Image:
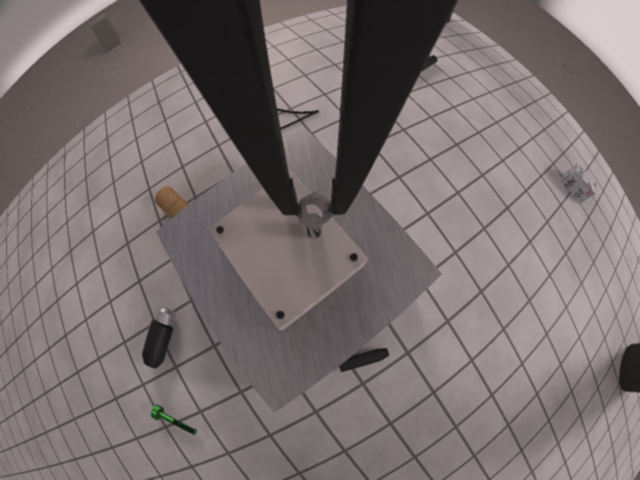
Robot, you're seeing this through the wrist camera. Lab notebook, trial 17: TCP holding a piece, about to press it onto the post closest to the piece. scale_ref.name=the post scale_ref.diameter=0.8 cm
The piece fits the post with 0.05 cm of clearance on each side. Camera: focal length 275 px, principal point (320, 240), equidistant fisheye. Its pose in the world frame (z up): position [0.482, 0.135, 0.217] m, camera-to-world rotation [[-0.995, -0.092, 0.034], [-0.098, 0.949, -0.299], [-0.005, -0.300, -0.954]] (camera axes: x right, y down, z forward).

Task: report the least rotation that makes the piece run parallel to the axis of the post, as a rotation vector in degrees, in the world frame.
[-3, 17, 0]
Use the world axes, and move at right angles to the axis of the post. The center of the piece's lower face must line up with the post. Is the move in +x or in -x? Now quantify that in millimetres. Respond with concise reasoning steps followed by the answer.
Move right ≈ 0.3 mm, along [-0.98, -0.18, 0.00]
Move away from the camera ≈ 2.6 mm, along [0.18, -0.98, 0.00]
x: 0.3 × -0.98 + 2.6 × 0.18 = 0.2 mm
Answer: +x, 0.2 mm
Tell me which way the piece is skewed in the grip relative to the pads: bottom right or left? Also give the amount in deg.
Left, 18 degrees
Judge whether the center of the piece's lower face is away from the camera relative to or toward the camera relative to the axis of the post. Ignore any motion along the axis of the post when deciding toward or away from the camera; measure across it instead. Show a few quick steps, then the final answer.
Bottom at (312, 214), post at (313, 220)
Gap along the axis ≈ 13.5 mm
Pushed straight on, it lands at (313, 225)
Its miss has a component of 5.1 px toward the camera
Scale that way ≈ 1.98 px/mm
Offset = 5.1 / 1.98 = 2.6 mm
Answer: Toward
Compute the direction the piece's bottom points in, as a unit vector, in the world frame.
[0.30, 0.06, -0.95]
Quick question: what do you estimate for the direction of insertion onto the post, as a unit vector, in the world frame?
[0.00, 0.00, -1.00]
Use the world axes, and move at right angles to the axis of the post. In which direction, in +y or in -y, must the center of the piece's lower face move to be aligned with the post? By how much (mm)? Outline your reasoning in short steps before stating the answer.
Move right ≈ 0.3 mm, along [-0.98, -0.18, 0.00]
Move away from the camera ≈ 2.6 mm, along [0.18, -0.98, 0.00]
y: 0.3 × -0.18 + 2.6 × -0.98 = -2.6 mm
Answer: -y, 2.6 mm
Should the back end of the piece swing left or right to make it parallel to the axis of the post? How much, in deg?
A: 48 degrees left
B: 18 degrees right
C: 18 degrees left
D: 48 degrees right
C
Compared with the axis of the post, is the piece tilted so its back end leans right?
Yes
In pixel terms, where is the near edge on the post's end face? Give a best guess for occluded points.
(314, 227)
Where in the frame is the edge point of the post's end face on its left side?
(305, 220)
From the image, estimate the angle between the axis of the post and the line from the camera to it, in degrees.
22 degrees
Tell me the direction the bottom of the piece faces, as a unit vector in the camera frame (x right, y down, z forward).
[-0.30, 0.31, 0.90]
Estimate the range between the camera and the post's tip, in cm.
13.0 cm
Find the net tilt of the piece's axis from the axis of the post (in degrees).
18 degrees
